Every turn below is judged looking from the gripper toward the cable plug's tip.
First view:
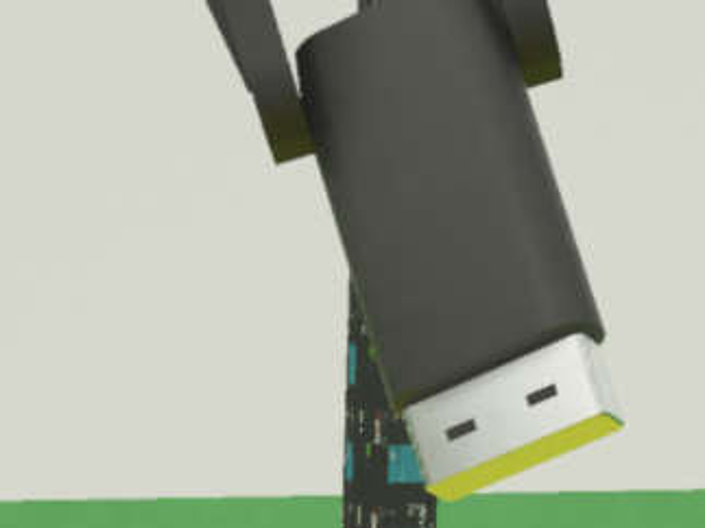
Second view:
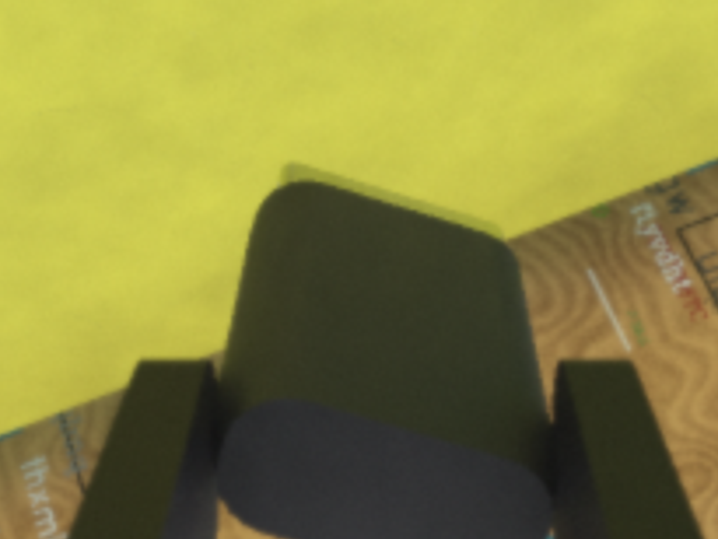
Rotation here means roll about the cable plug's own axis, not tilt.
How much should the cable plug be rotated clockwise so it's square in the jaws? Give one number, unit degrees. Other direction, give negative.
-18
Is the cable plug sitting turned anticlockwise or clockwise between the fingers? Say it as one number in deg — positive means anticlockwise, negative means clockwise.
-18
